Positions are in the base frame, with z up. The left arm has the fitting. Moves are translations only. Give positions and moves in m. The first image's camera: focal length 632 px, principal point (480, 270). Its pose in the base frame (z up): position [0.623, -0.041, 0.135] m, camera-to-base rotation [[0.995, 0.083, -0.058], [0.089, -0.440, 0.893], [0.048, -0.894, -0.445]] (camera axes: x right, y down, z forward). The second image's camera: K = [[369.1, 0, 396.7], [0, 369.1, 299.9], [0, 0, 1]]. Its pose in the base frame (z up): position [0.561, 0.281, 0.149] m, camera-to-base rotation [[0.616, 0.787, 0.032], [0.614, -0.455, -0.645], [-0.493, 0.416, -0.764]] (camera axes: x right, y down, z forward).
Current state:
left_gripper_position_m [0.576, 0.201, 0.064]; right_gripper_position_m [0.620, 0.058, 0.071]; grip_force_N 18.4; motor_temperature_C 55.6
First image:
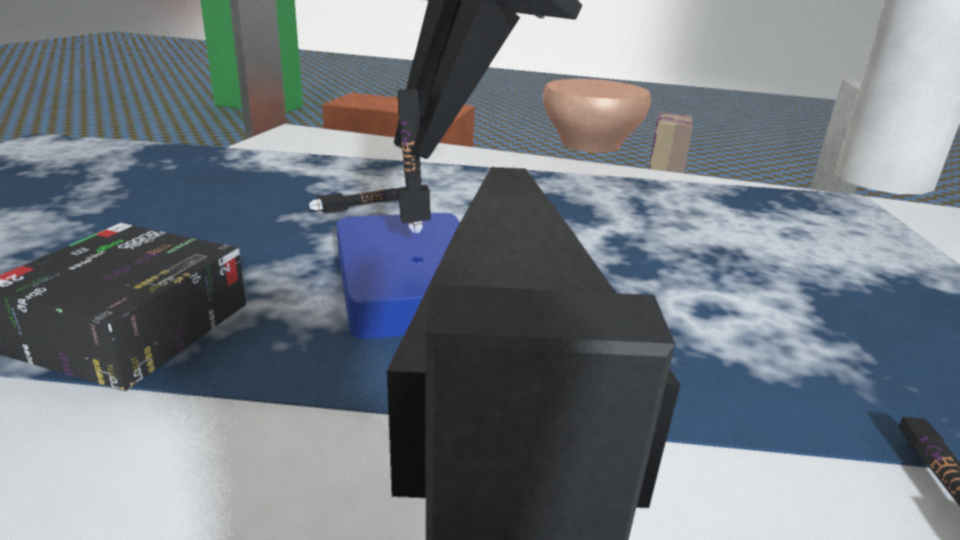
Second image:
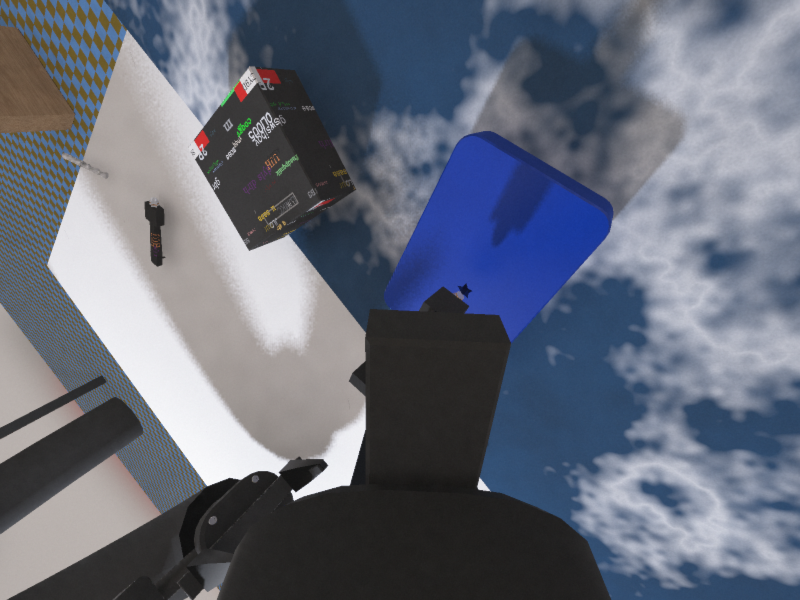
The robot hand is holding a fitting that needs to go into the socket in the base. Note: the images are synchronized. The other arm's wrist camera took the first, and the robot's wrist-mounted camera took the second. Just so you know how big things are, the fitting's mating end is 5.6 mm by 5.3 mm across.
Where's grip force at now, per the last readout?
18.4 N

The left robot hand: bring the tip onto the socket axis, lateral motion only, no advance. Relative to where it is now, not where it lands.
[0.001, -0.004, 0.000]
